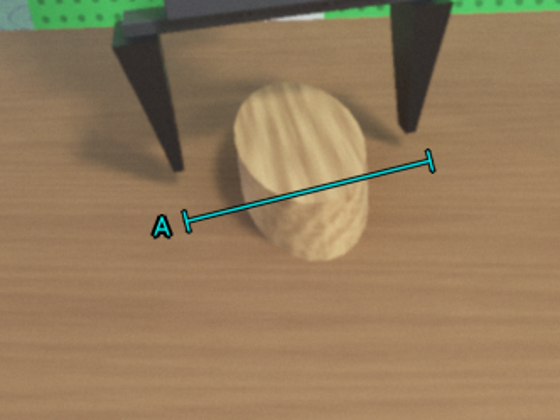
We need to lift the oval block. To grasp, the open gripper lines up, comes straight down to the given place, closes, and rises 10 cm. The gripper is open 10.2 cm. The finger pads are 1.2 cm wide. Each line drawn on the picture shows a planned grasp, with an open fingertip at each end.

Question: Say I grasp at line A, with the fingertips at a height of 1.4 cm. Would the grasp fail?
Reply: No
